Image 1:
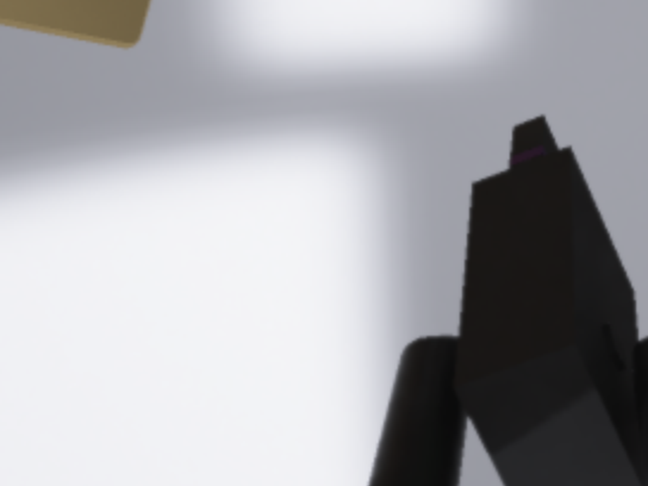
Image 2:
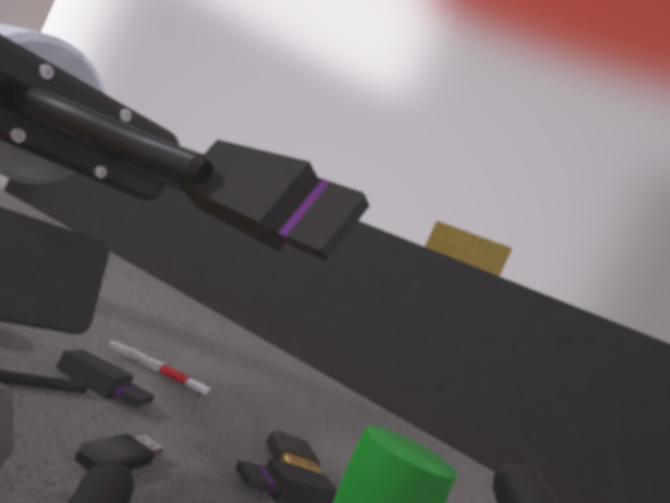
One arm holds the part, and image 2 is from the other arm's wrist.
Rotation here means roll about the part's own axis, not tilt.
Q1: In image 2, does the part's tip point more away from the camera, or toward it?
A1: toward

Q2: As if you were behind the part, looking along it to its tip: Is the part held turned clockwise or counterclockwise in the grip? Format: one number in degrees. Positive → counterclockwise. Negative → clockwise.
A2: 22

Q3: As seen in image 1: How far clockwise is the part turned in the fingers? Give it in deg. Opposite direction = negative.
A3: -22
